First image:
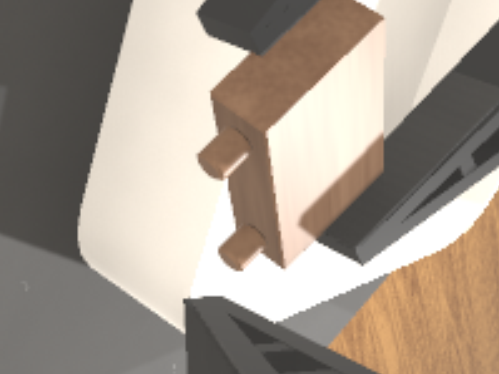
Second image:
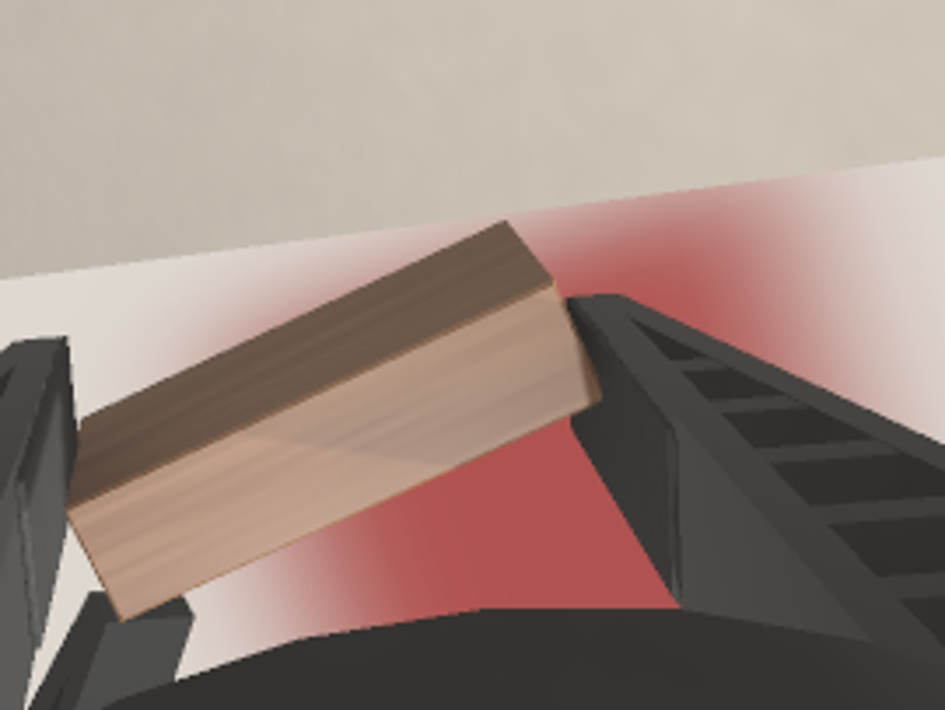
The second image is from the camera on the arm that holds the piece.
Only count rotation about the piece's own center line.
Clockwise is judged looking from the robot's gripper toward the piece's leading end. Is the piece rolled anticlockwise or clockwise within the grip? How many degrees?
anticlockwise, 21°
